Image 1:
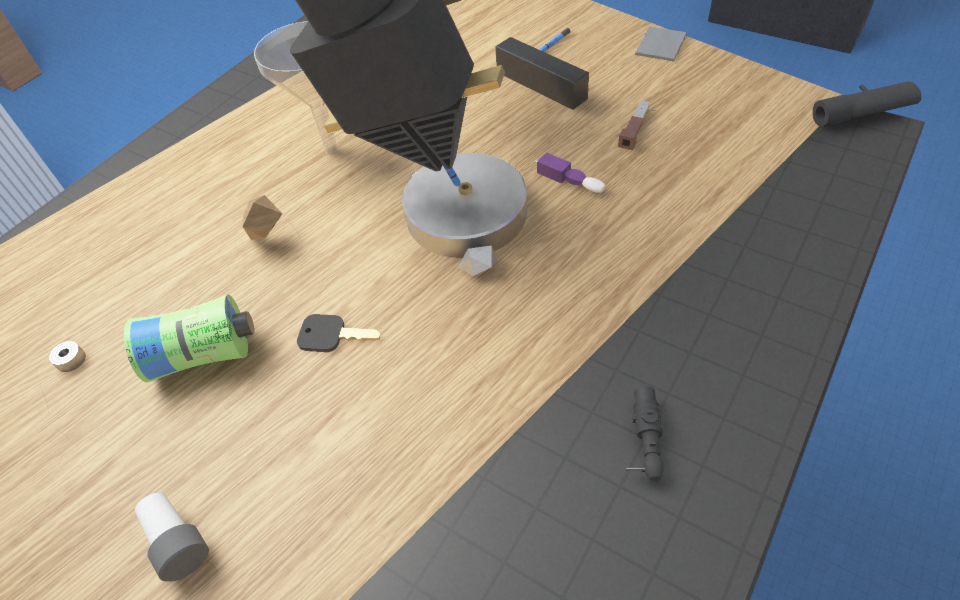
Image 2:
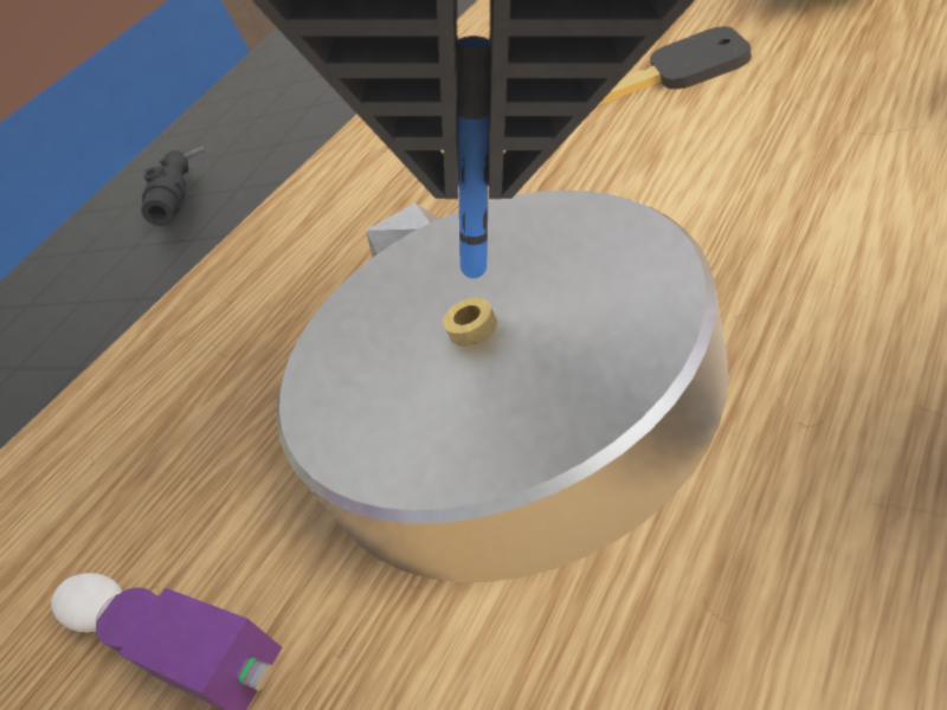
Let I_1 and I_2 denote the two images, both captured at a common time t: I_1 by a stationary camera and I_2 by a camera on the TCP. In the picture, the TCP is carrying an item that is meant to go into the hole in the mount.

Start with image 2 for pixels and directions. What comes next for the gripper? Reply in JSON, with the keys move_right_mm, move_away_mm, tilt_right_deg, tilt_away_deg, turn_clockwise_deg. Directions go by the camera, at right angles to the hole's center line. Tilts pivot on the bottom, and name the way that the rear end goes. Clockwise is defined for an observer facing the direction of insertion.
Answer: {"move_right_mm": -4.2, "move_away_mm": -3.5, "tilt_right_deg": -19, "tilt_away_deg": 6, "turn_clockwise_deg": 0}
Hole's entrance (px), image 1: (465, 186)
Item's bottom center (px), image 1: (458, 185)
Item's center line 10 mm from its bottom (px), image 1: (452, 174)
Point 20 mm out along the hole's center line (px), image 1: (462, 164)
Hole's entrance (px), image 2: (466, 315)
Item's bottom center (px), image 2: (473, 275)
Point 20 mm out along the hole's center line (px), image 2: (426, 230)
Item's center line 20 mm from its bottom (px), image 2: (473, 180)
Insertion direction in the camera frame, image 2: [0.34, 0.69, 0.64]
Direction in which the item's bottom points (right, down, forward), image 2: [0.00, 0.73, 0.68]
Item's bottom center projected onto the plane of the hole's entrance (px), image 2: (482, 295)
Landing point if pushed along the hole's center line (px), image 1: (459, 190)
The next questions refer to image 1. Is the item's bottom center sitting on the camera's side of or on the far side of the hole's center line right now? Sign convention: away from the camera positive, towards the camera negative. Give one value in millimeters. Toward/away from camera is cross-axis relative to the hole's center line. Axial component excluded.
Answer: -3.3
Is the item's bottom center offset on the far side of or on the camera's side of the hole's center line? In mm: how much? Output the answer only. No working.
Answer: 3.3 mm to the camera's side
